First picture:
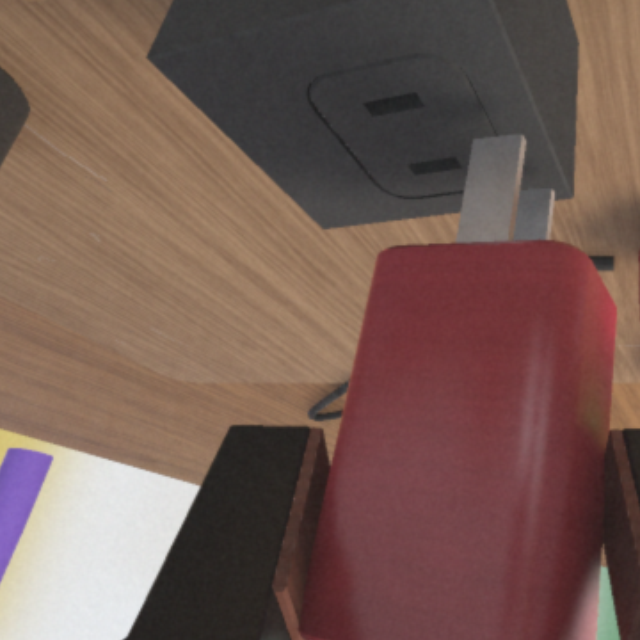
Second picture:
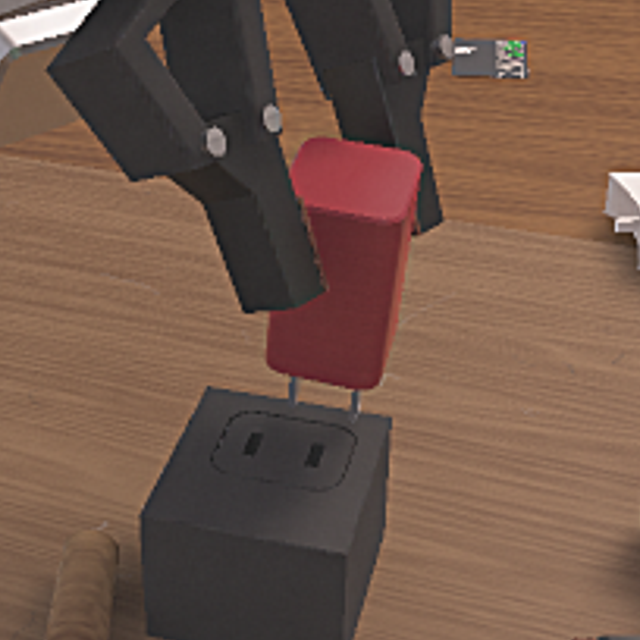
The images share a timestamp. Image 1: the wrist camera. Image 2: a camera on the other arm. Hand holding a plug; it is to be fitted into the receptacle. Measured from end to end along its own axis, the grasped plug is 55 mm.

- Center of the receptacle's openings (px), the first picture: (415, 137)
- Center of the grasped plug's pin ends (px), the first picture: (516, 165)
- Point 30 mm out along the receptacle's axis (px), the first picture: (375, 350)
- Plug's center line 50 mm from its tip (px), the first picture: (457, 593)
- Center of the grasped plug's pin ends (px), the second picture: (324, 405)
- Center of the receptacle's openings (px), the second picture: (284, 449)
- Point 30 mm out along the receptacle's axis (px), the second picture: (285, 323)
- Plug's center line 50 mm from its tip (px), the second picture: (348, 200)
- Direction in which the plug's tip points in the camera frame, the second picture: [-0.01, 0.79, 0.61]
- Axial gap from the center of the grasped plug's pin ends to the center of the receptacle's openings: 2.9 mm
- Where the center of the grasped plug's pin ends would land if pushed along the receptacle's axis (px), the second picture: (324, 417)
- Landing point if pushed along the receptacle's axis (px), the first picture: (518, 147)
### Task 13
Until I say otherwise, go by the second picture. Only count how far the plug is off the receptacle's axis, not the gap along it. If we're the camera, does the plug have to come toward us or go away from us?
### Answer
toward us
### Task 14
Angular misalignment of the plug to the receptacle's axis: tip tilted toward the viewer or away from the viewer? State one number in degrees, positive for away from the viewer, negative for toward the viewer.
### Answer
5
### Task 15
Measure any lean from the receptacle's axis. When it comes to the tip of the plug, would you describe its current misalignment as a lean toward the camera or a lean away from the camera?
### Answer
Away
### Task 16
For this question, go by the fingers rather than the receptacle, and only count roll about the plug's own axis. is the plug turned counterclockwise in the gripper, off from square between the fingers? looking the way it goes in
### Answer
yes
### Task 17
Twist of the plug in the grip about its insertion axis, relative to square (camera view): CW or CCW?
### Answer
CCW
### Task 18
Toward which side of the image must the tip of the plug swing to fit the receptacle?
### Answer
Right
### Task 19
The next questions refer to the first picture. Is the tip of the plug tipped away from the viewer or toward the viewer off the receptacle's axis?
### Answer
Toward
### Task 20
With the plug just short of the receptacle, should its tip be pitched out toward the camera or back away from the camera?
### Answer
Back away from the camera
